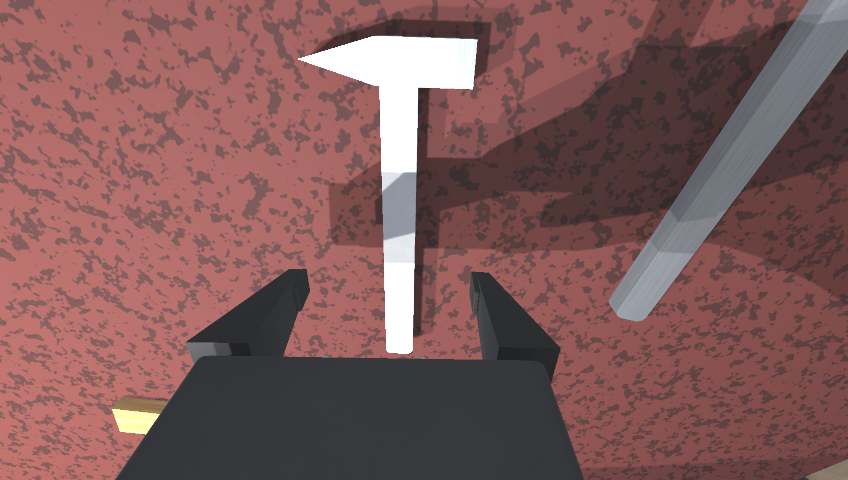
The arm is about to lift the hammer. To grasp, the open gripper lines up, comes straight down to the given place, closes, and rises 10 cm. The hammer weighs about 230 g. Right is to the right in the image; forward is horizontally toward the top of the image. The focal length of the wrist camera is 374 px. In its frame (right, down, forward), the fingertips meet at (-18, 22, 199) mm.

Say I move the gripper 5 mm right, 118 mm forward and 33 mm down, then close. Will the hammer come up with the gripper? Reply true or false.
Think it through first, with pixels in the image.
Open fingertips: (300, 23) and (489, 27)
Their height above the table: 9 mm
Way in: clear.
The fingers overlap it by 11 mm from their tips.
They meet a corner or a slope.
That's too steep for friction to hold.
Answer: false
